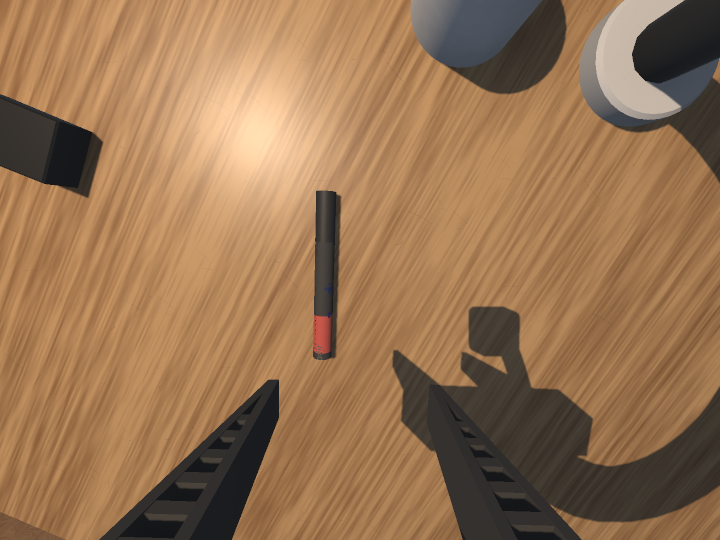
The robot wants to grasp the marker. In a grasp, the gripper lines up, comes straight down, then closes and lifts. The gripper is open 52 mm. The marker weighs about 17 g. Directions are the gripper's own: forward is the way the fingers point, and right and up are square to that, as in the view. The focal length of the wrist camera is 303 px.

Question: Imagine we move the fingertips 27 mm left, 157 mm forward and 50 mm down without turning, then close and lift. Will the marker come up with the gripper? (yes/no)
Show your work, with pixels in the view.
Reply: Open fingertips: (295, 347) and (354, 349)
Their height above the table: 3 mm
Way in: clear.
The fingers overlap it by 13 mm from their tips.
Width at the pads: 15 mm
Once gripped, the pads press on it head-on.
Weight: about 17 g
Center of mass: (324, 276), 66 mm horizontally from the middle of where it's gripped
The pads can hold that.
Answer: yes
